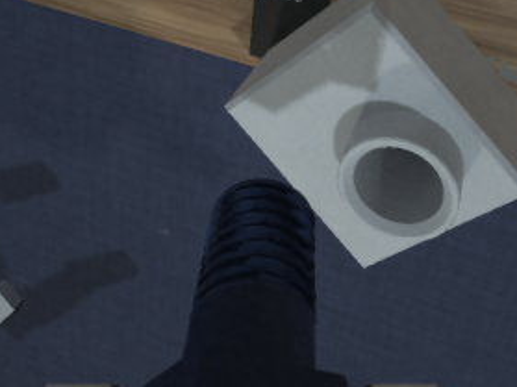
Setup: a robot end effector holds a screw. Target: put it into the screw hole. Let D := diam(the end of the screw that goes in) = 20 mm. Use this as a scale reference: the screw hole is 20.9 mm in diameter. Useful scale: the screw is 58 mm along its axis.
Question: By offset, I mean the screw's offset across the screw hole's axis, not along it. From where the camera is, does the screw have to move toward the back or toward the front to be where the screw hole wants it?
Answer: back
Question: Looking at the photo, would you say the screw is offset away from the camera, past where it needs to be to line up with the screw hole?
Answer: No
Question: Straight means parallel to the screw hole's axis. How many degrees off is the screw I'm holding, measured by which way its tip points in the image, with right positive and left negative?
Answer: -17.6°
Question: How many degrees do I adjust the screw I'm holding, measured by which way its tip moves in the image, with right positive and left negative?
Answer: 17.6°
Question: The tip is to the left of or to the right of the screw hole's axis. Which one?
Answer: Left
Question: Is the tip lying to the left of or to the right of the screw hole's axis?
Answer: Left
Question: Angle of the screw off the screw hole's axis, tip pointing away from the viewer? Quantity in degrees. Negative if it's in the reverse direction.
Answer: 5.5
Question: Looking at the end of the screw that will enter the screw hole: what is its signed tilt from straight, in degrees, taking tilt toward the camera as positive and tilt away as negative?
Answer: -5.5°
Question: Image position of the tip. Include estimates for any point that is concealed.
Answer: [262, 218]
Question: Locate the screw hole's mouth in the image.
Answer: [395, 191]
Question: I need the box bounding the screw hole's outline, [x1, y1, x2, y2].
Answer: [351, 152, 442, 229]
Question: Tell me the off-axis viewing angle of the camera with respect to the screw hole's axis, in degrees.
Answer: 41.6
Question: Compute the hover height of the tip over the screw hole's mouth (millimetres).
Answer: 27.8
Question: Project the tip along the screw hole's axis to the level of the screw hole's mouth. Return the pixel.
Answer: [309, 131]
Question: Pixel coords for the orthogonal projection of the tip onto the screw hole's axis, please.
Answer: [367, 293]
